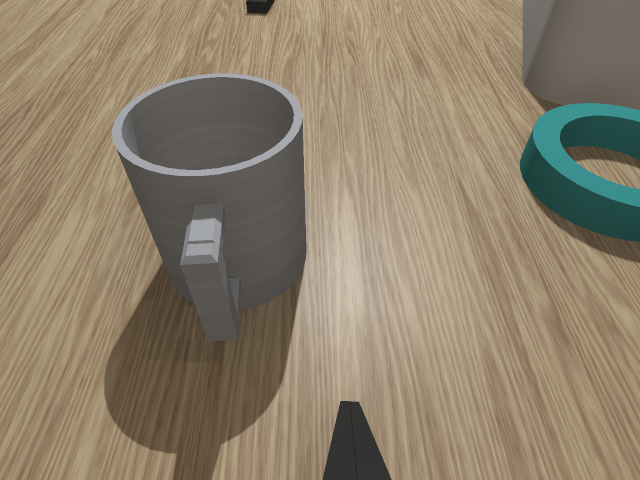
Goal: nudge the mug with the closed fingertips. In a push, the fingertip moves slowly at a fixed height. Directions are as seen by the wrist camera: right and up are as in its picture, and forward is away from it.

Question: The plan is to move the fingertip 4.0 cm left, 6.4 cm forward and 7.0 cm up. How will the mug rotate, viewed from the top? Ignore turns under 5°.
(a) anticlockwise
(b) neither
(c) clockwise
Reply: a
